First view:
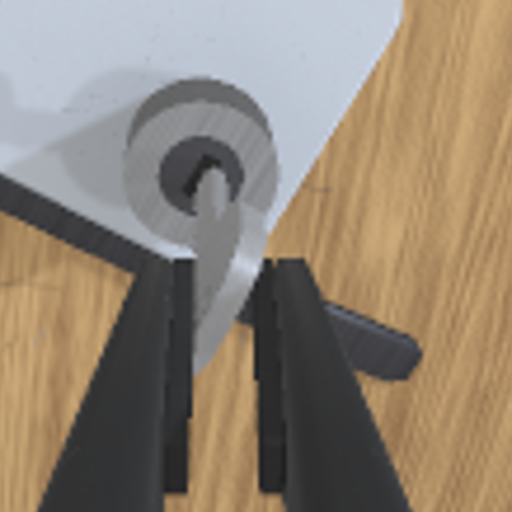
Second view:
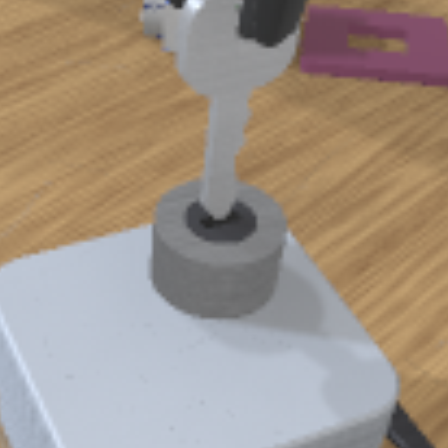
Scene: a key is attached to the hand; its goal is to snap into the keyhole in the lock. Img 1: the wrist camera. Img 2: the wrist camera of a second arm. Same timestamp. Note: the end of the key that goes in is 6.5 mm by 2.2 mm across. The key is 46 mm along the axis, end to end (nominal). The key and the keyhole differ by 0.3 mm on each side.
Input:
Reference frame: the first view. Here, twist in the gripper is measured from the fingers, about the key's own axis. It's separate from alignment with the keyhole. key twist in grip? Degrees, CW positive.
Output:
+27°
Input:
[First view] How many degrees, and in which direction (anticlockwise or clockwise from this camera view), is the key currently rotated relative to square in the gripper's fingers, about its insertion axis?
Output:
27°, clockwise
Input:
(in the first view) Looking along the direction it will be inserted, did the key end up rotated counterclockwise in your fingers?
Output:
No
